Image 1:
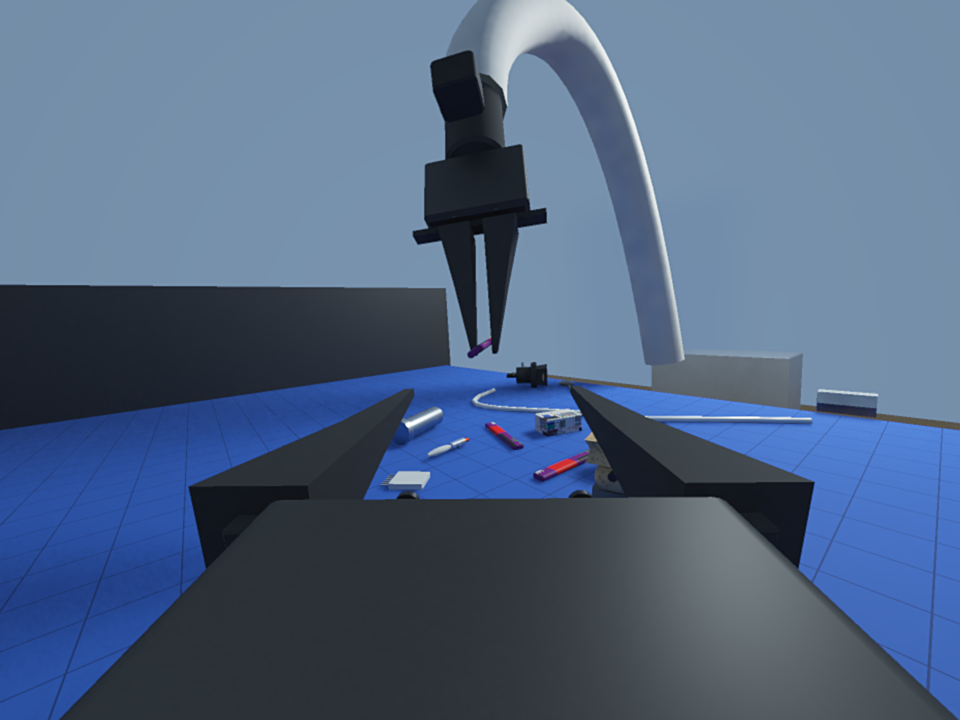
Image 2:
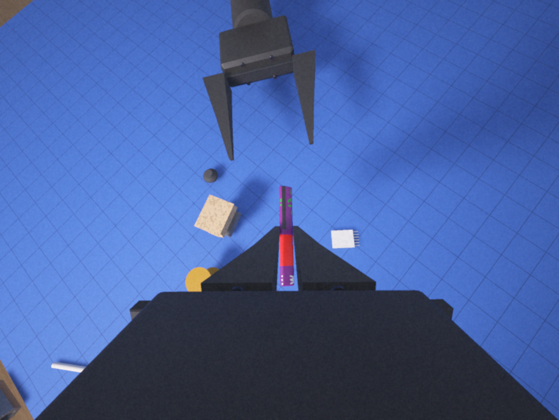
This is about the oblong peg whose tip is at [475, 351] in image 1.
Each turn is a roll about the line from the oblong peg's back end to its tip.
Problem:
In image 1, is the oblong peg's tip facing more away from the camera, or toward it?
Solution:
Toward
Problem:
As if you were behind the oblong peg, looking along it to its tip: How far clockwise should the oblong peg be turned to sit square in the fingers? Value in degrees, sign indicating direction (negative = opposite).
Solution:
-29
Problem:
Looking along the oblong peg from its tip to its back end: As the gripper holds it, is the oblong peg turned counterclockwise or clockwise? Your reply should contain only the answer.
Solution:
Counterclockwise
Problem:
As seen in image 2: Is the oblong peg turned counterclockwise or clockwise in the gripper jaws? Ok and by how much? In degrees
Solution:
Clockwise, 29 degrees
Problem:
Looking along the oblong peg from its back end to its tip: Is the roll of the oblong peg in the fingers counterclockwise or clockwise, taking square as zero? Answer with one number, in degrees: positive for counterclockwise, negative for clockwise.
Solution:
-29
